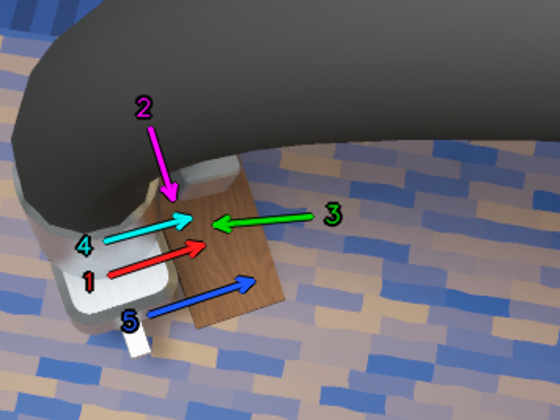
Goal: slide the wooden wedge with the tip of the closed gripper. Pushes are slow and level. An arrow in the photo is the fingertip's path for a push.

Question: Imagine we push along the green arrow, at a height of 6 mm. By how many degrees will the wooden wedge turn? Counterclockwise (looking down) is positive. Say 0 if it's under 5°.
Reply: 0
